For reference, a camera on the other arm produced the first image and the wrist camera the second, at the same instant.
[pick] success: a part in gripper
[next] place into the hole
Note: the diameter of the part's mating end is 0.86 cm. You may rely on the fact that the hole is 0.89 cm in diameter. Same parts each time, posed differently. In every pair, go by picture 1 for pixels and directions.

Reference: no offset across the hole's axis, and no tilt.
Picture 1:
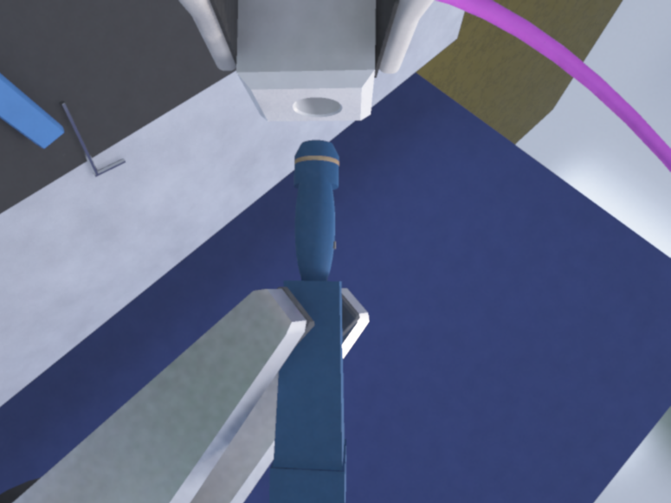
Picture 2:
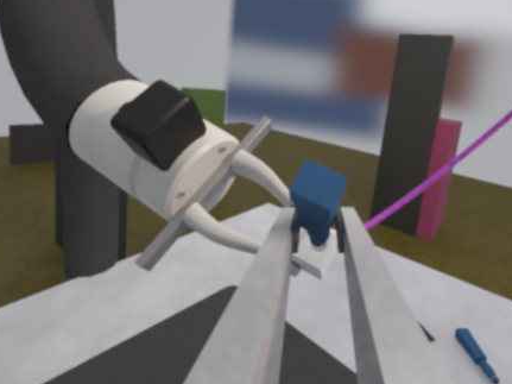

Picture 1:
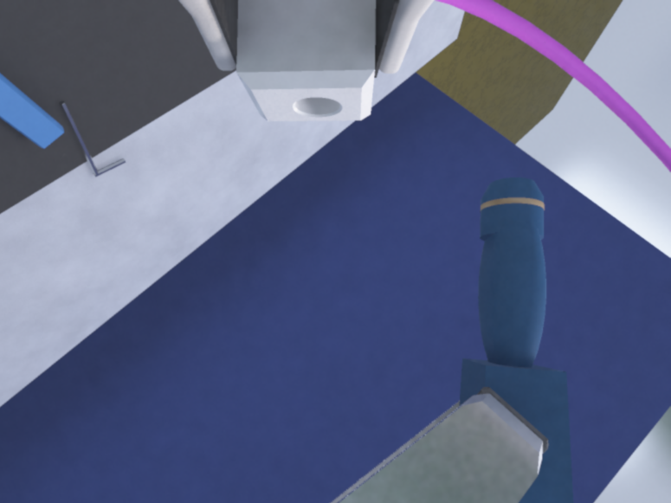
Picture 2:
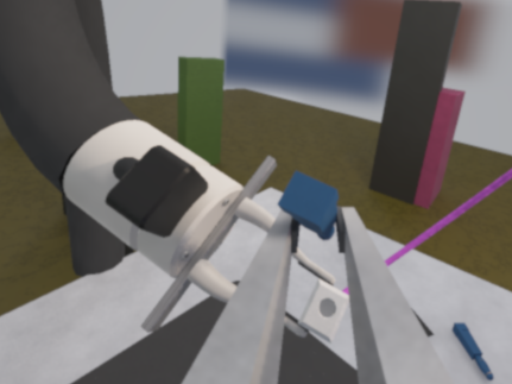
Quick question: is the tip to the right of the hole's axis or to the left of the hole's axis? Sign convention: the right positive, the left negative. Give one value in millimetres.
32.3
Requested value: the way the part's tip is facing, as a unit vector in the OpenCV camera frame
[0.07, -0.99, 0.14]

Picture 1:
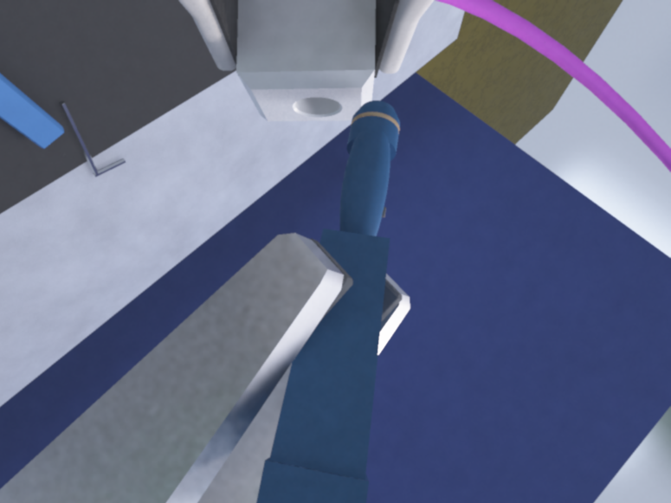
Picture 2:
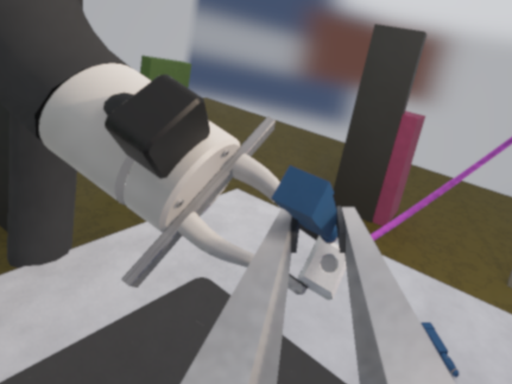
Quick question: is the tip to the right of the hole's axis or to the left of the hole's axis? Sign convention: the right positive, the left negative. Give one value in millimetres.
11.2
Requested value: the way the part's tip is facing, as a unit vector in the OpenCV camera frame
[0.18, -0.93, 0.31]

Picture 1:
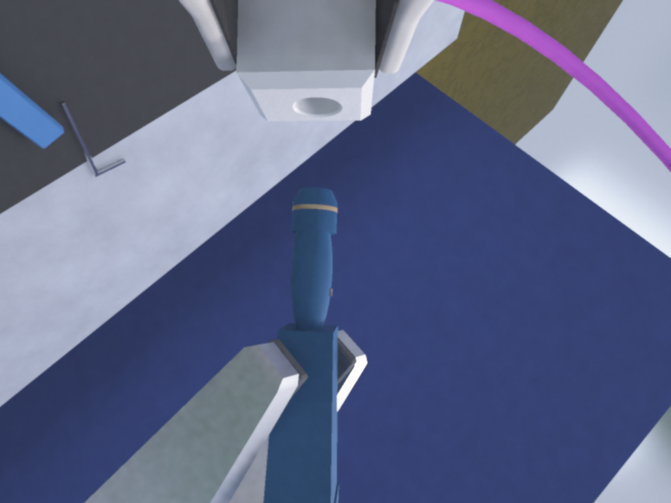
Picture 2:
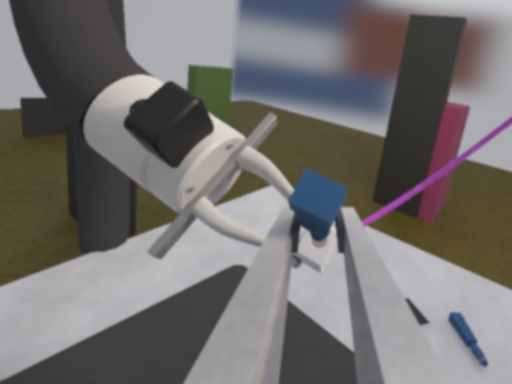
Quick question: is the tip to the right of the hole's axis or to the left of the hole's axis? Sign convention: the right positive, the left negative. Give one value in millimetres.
-0.1
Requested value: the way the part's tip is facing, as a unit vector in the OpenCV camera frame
[0.04, -1.00, 0.03]

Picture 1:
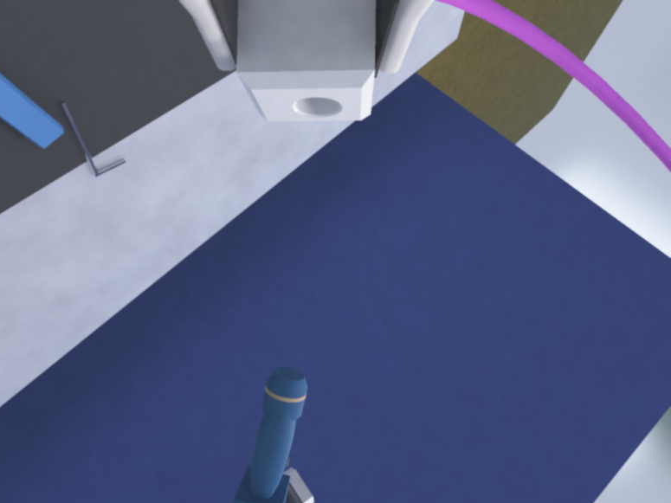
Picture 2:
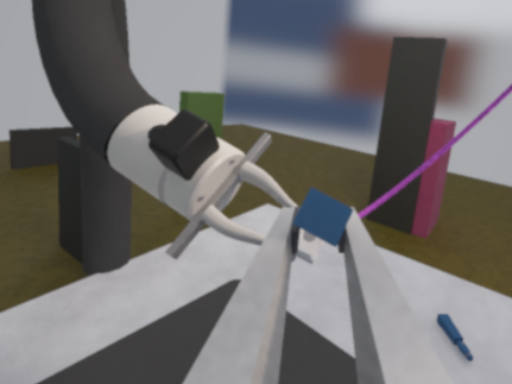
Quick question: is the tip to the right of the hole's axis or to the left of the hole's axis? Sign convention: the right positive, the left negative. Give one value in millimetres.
-4.6
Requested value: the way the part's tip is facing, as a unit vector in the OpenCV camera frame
[0.22, -0.97, -0.14]
